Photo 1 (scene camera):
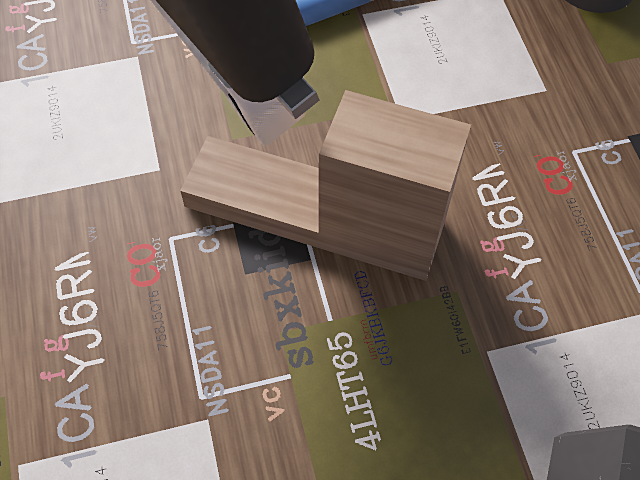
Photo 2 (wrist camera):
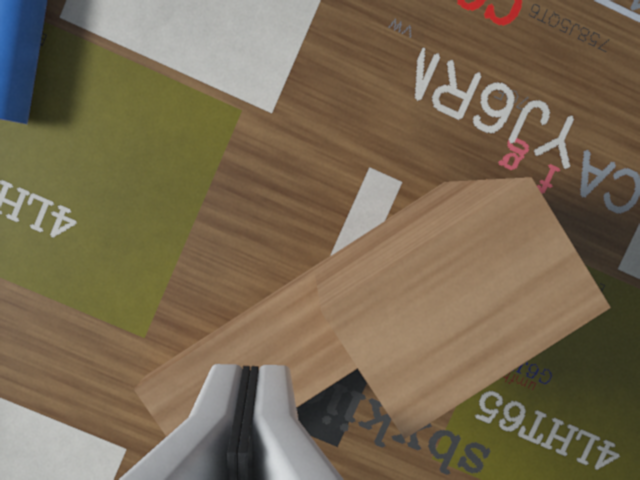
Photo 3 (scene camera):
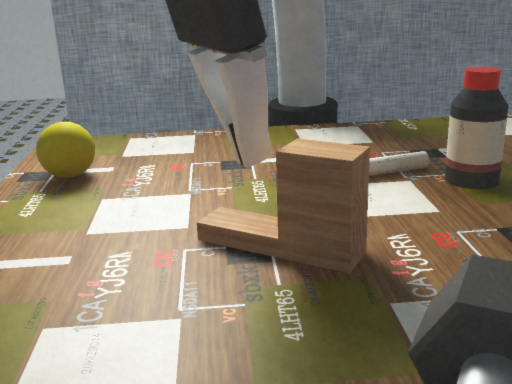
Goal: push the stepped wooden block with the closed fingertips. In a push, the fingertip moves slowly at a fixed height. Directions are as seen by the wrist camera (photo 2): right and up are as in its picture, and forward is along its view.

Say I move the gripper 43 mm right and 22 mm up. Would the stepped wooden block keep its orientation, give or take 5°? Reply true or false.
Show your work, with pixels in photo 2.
The push goes from [251, 405] to [437, 309].
In photo 2, it goes mostly right.
The center of mass is at [389, 301]. Projected to the push's height, it's at [408, 325].
The push's line passes through the center of mass.
Pushing right, through the center of mass, slides it with almost no turn.
Answer: true
